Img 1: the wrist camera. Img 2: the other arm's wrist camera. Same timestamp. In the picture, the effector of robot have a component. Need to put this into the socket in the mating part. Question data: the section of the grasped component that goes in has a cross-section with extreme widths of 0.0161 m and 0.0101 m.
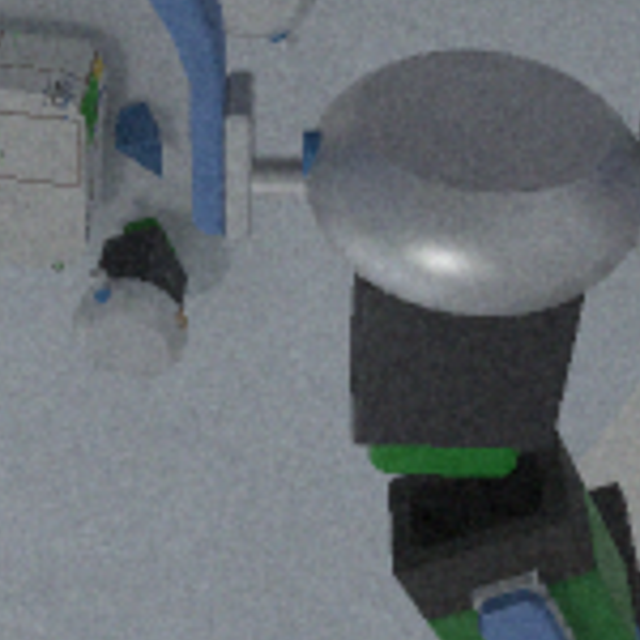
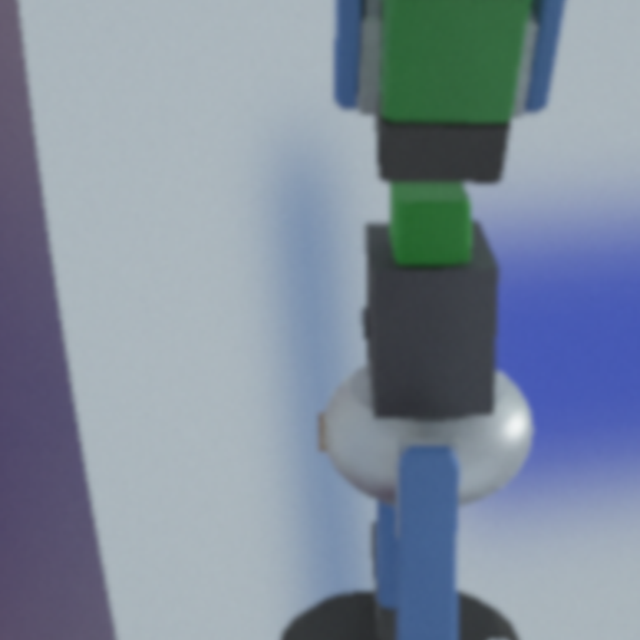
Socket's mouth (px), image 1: (474, 498)
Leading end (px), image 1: (440, 442)
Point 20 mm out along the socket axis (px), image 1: (406, 384)
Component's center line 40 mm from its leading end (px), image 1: (480, 151)
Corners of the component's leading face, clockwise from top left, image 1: (370, 408), (505, 412), (512, 476), (373, 472)
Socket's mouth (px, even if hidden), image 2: (434, 128)
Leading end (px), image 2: (428, 185)
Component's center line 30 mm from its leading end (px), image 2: (427, 385)
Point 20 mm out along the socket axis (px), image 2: (423, 234)
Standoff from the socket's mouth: 10 mm
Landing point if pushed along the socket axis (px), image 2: (434, 128)
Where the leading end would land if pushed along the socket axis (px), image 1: (474, 498)

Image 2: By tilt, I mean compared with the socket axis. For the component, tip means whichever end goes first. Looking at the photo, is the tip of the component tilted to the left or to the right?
To the left.

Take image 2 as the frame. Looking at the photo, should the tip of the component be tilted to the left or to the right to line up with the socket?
To the right.

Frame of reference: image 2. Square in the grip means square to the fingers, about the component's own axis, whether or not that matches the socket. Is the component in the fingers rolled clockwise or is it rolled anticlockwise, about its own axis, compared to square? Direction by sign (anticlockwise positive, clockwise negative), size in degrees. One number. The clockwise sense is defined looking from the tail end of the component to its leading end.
0

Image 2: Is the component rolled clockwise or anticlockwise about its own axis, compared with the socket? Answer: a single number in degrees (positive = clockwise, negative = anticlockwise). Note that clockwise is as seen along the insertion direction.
+1

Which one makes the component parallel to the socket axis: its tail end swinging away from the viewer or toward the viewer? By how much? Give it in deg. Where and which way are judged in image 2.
Away, 27 degrees

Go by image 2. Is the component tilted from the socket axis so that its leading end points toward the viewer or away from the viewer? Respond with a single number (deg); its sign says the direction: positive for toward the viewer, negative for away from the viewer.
-27

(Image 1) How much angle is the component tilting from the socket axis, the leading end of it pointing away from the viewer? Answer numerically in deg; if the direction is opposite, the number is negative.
+12

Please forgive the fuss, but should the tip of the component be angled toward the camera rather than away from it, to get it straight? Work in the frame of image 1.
Yes
